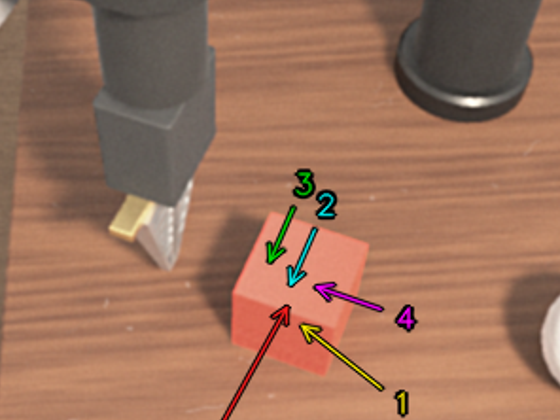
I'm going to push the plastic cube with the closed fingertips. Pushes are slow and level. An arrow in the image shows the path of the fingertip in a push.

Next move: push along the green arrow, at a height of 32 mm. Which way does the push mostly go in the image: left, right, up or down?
down

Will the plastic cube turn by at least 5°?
Yes.
